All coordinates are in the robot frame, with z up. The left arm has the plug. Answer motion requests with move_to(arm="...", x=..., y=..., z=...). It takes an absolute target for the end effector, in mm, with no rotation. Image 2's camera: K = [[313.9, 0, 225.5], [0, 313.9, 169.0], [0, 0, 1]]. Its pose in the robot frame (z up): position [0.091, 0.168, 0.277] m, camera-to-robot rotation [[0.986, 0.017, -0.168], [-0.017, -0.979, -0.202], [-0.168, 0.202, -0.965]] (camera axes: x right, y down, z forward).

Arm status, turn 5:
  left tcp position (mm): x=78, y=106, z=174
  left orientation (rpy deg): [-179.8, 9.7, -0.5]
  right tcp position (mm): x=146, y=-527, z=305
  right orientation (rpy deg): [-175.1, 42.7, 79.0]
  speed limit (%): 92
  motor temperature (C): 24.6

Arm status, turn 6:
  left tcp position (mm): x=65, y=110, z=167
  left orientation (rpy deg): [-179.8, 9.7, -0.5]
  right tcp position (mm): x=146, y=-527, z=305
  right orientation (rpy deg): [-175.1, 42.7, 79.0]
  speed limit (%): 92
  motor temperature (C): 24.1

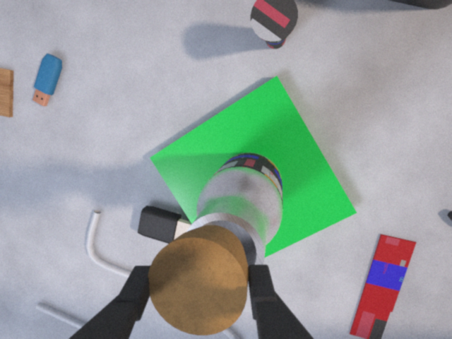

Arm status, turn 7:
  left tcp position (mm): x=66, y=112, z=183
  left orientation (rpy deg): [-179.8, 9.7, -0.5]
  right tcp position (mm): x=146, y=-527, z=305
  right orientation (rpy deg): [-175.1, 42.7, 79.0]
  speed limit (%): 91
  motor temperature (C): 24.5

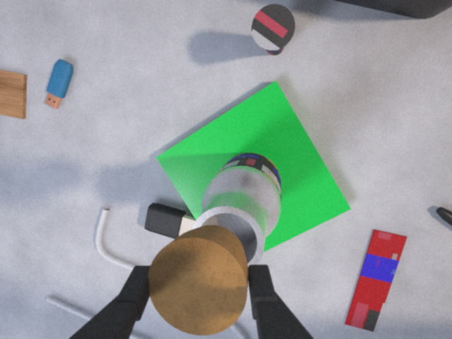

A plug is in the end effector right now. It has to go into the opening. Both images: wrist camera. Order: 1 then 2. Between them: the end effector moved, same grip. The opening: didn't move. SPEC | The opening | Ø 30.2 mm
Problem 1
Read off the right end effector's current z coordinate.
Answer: 305
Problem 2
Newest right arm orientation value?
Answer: [-175.1, 42.7, 79.0]
